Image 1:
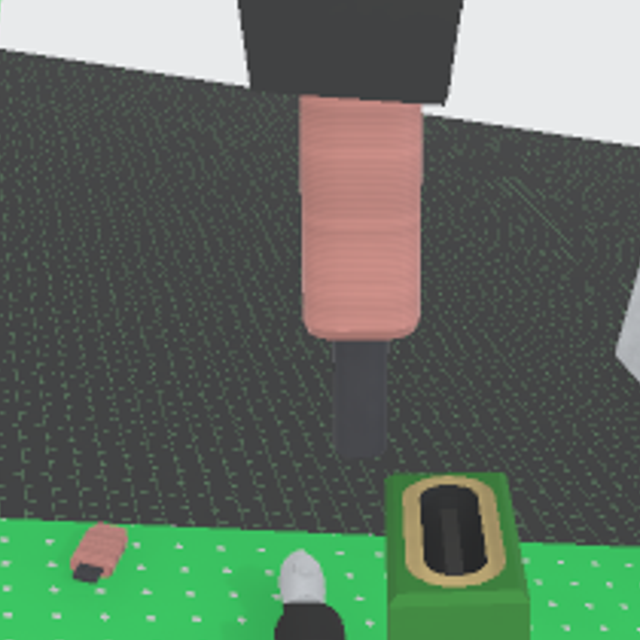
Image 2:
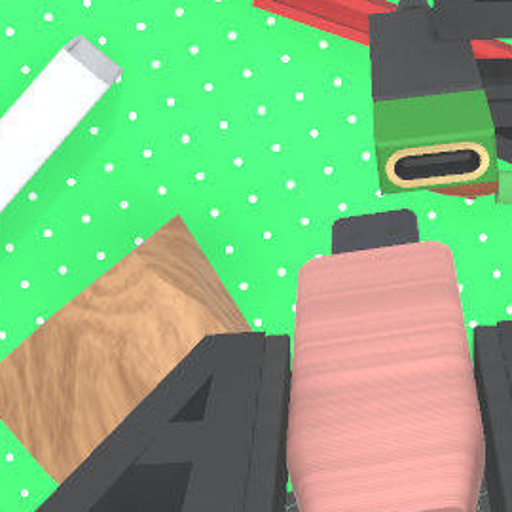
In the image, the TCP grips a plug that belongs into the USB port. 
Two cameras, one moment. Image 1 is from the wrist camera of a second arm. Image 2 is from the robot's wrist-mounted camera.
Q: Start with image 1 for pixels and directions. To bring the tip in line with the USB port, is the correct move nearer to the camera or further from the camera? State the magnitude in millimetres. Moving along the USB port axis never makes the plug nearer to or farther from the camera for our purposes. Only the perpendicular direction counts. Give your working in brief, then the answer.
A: Image 1: tip at (359, 424), USB port at (452, 527)
Image 2: tip at (374, 222), USB port at (437, 164)
Let g be the gap along the axis, d the offset away from image 1's camera, and s the offset to the right in image 1
s ≈ -4.3 mm
In image 1 it looks 5.0 mm out along the axis: 0.88 g + 0.48 d + 0.02 s = 5.0
In image 2 it looks -6.9 mm across the axis (right is positive): -1.0 d + 0.06 s = -6.9
Solving: g = 2.2 mm, d = 6.6 mm
Answer: 6.6 mm nearer
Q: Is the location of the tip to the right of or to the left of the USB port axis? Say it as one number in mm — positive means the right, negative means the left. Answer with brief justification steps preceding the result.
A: Tip at (359, 424), USB port at (452, 527)
Gap along the axis ≈ 2.2 mm
Pushed straight in, it lands at (360, 464)
Its miss has a component of 90.9 px to the left
Scale that way ≈ 21.29 px/mm
Offset = 90.9 / 21.29 = 4.3 mm
Answer: -4.3
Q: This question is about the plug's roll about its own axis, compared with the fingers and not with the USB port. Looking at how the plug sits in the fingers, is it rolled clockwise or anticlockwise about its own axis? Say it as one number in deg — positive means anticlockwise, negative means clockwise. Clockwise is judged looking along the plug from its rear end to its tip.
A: 6
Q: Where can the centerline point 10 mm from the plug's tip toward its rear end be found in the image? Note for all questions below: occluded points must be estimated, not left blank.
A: (358, 228)
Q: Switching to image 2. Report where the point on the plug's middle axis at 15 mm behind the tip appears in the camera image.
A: (380, 337)
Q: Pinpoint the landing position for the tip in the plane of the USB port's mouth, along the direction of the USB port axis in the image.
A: (373, 208)
